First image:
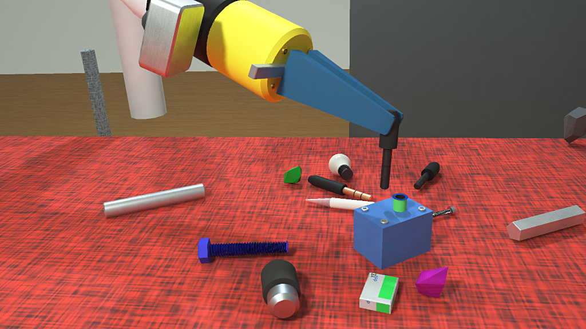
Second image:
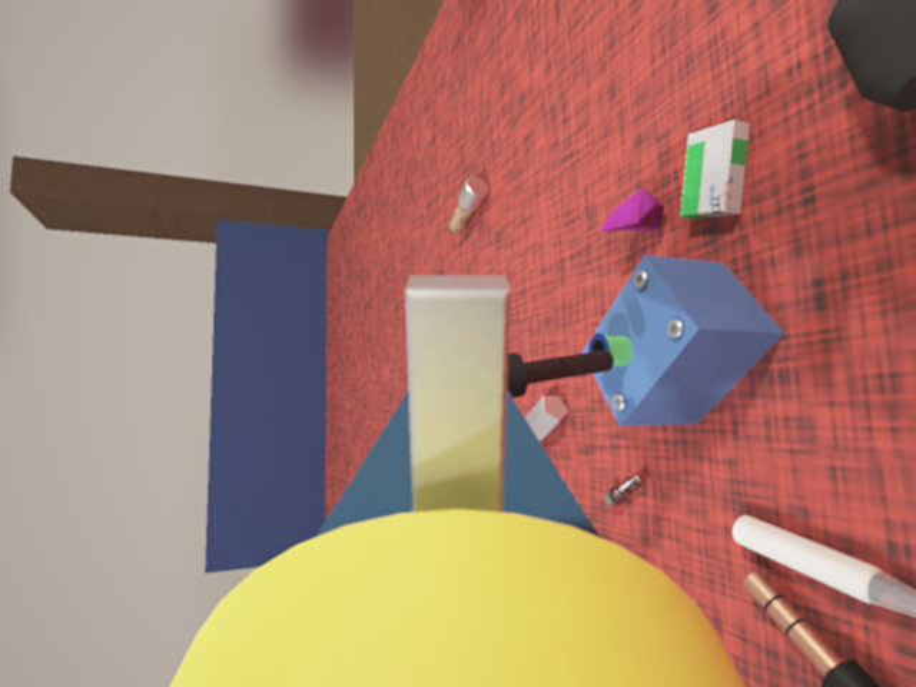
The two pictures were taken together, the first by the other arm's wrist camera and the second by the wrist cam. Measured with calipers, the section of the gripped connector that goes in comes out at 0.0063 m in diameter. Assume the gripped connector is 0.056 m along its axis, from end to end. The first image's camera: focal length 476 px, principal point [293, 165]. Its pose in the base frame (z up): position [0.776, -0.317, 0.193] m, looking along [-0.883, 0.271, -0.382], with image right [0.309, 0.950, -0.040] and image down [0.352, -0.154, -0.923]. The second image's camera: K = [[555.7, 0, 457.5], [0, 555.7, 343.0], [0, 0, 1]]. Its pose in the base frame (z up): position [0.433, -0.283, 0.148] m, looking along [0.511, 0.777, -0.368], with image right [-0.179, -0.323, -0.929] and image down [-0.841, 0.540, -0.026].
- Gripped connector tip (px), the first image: [384, 188]
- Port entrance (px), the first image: [400, 196]
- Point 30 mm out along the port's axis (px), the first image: [402, 157]
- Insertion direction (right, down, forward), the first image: [0.04, 0.92, 0.38]
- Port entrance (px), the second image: [598, 350]
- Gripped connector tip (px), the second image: [609, 360]
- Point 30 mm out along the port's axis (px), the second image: [513, 348]
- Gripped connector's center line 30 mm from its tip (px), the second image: [517, 374]
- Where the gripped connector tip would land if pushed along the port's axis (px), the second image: [621, 360]
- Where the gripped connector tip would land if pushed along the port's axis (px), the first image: [384, 193]

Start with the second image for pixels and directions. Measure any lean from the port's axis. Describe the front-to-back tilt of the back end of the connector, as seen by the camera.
Leaning away from the camera

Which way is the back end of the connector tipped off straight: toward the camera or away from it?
The back end is tipped away from the camera.

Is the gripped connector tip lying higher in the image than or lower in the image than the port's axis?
Lower

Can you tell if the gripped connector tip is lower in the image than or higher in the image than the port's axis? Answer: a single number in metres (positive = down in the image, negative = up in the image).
0.0028

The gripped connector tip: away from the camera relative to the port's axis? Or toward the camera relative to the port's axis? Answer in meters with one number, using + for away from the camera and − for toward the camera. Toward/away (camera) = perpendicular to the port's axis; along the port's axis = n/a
-0.0114

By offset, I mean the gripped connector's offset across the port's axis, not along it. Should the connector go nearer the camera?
No

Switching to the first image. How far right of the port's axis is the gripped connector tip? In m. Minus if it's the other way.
-0.0113
